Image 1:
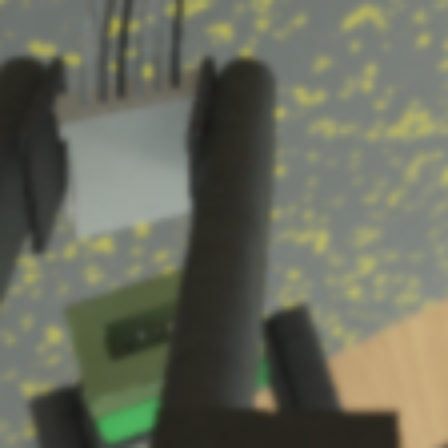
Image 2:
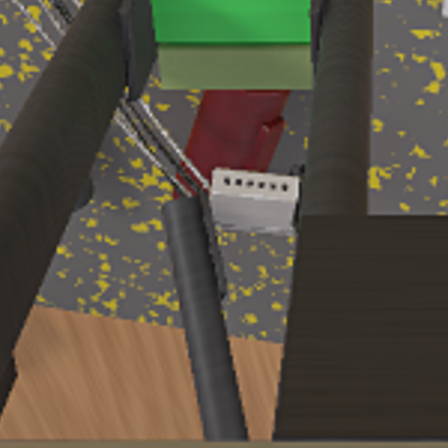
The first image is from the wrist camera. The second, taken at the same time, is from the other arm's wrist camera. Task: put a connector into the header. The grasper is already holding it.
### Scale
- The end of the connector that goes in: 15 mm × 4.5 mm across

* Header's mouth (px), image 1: (162, 324)
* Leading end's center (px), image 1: (137, 212)
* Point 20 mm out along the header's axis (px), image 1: (148, 275)
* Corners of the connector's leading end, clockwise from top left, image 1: (68, 213), (195, 185), (205, 210), (76, 240)
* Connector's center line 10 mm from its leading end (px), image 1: (133, 143)
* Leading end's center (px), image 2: (255, 184)
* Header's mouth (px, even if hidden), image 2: (246, 64)
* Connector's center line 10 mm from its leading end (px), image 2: (252, 205)
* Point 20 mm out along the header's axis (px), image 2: (254, 162)
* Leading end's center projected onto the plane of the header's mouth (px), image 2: (245, 47)
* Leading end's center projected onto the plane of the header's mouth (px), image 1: (159, 291)

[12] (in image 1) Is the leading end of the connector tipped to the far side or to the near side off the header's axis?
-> Near side

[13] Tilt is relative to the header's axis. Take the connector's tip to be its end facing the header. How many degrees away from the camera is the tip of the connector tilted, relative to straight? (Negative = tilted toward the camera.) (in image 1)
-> -25°

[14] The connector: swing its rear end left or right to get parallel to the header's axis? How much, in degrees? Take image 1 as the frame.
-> 9° left

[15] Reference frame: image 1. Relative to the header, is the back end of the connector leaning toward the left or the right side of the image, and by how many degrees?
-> Toward the right side, 9 degrees

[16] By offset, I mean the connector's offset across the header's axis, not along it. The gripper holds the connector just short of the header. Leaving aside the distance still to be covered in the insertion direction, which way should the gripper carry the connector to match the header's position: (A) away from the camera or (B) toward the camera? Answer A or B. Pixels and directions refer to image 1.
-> B

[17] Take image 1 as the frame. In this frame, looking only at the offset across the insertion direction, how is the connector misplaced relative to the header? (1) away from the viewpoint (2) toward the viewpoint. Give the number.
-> 1

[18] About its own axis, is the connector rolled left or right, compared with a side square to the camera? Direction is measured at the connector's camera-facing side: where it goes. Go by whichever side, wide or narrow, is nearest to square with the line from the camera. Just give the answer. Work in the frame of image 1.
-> Right

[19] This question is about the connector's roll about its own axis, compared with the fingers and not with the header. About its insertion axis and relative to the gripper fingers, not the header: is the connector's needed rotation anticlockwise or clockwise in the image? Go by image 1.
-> clockwise

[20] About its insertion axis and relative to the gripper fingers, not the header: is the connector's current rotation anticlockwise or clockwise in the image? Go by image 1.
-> anticlockwise

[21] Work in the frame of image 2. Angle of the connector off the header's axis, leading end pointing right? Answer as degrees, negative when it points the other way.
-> 5

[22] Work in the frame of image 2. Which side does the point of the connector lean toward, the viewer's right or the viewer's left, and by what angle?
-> The viewer's right, 5°
